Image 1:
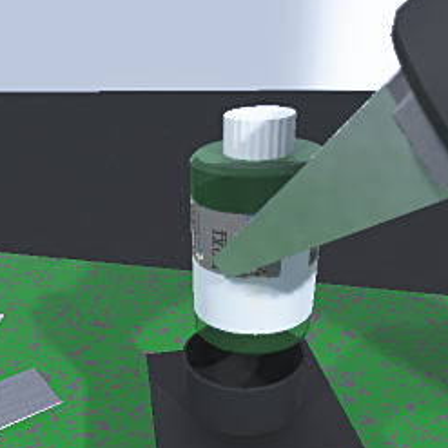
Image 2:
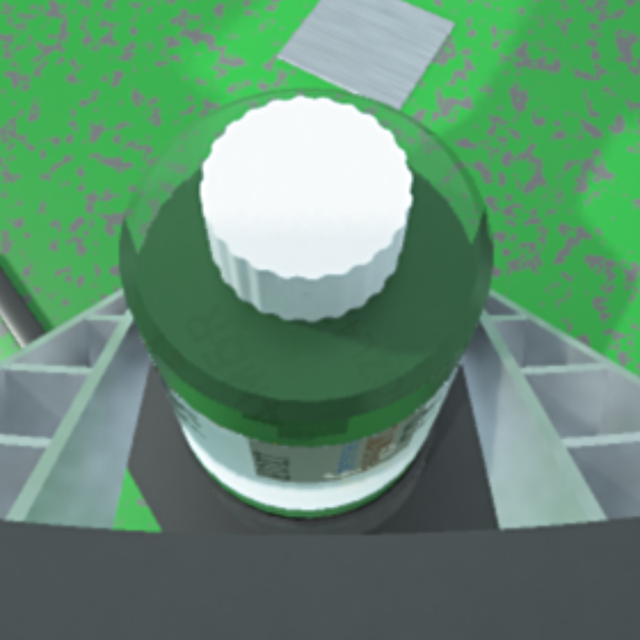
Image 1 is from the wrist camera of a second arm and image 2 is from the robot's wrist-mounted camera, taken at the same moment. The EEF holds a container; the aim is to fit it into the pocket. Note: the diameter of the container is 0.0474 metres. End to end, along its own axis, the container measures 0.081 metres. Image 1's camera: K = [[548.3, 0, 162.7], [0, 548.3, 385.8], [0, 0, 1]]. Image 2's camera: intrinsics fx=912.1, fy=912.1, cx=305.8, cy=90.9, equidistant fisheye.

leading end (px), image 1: (251, 326)
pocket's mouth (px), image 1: (243, 351)
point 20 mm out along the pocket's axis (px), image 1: (244, 311)
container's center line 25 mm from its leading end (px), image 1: (253, 270)
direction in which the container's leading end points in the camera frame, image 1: [0.06, 0.80, 0.59]
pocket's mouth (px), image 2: (308, 402)
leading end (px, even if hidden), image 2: (306, 398)
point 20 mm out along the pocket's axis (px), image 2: (304, 372)
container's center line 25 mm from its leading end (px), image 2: (306, 354)
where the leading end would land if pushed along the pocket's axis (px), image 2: (309, 416)
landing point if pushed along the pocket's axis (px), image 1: (250, 352)

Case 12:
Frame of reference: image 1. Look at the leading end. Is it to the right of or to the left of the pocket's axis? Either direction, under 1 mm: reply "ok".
right

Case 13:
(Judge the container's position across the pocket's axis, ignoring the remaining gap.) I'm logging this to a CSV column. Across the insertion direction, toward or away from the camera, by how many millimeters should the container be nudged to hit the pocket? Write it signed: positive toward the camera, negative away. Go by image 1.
-0.9

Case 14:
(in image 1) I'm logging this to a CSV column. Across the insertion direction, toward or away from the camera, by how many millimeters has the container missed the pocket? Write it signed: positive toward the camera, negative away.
0.9

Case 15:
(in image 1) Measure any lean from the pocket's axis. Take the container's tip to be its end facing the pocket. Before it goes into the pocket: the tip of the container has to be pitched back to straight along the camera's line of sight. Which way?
Away from the lens

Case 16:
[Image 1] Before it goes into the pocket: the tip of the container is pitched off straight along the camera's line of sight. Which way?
Toward the lens

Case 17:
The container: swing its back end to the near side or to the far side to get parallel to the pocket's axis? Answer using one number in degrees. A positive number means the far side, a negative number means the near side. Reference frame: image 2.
0

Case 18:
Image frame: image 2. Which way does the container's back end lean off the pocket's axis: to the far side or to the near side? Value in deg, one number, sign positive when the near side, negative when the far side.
0
